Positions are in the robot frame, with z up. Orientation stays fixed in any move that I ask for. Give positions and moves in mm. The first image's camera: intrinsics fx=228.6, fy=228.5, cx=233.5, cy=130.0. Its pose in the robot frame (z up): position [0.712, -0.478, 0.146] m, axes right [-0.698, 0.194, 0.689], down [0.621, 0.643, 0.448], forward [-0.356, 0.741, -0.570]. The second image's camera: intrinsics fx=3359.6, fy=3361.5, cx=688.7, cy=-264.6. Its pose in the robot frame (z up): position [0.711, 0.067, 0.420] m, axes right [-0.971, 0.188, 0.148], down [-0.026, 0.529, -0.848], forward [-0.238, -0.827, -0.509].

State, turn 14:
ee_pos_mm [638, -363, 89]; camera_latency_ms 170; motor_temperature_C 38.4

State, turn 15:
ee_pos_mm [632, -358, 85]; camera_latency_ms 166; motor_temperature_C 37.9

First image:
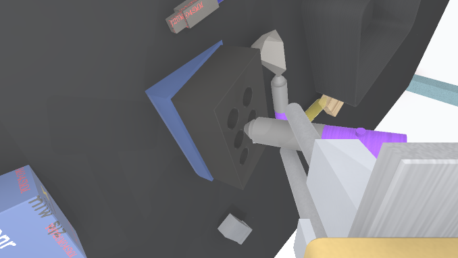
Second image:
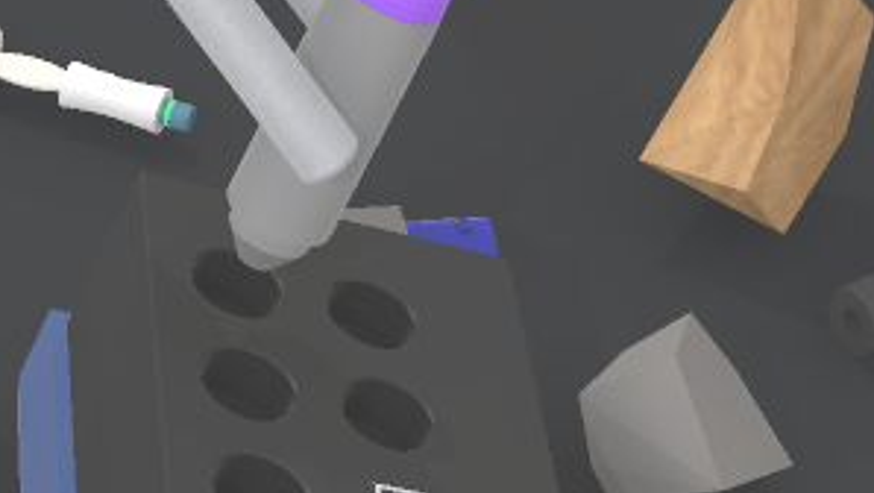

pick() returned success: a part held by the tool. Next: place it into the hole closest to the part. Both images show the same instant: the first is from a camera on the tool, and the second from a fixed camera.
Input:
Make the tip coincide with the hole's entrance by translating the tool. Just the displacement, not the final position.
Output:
[2, -5, -10]

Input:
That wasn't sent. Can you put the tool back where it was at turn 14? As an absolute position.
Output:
[638, -363, 89]

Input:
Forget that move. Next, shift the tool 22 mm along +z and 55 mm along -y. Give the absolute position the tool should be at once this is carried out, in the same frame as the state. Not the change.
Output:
[632, -413, 107]
